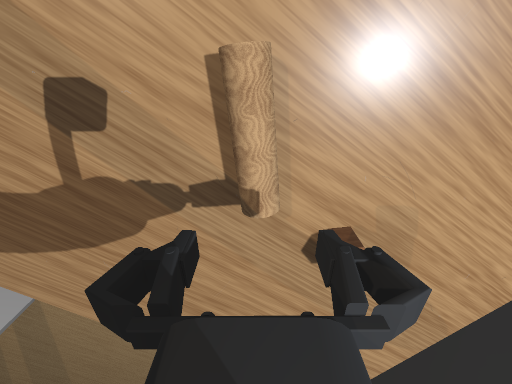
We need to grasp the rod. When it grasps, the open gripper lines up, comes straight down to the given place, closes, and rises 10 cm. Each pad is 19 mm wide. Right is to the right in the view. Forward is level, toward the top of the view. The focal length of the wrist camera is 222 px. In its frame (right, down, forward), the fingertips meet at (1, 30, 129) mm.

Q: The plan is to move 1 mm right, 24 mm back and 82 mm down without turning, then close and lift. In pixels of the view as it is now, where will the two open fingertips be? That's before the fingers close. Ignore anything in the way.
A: (222, 207) and (294, 206)

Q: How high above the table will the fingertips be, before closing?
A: 39 mm

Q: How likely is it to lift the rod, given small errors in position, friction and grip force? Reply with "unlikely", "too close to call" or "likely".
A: unlikely

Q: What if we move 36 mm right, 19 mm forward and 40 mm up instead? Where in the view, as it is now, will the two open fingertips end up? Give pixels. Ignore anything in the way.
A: (262, 273) and (443, 273)

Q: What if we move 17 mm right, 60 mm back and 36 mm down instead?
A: (235, 271) and (317, 271)

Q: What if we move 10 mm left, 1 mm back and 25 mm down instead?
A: (192, 220) and (293, 219)

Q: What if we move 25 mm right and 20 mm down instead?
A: (243, 223) and (347, 223)
